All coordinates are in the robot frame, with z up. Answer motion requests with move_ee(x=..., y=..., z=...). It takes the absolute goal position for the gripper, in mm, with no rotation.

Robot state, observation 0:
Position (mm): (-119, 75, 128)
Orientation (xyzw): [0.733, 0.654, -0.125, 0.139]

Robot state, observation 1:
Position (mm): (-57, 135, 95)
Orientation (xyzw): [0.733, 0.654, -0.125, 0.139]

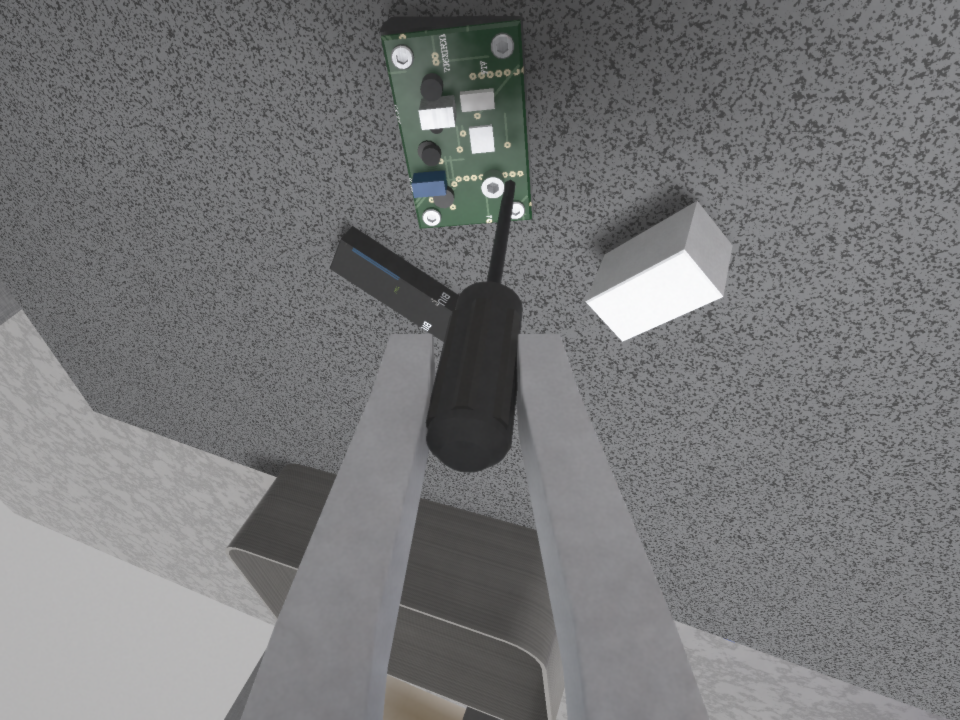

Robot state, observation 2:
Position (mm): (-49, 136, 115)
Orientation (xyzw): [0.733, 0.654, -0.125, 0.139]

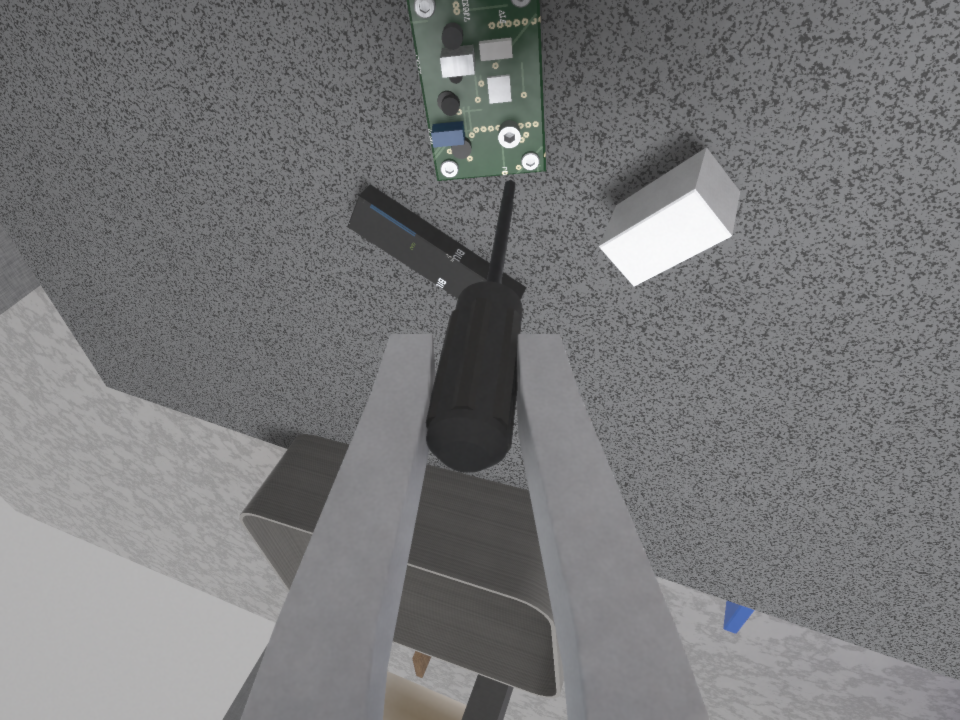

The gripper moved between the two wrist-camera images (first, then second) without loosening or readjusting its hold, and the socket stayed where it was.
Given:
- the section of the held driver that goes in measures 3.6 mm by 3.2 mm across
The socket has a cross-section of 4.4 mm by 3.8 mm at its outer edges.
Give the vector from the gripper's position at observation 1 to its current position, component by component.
(8, 1, 20)
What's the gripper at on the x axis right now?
-49
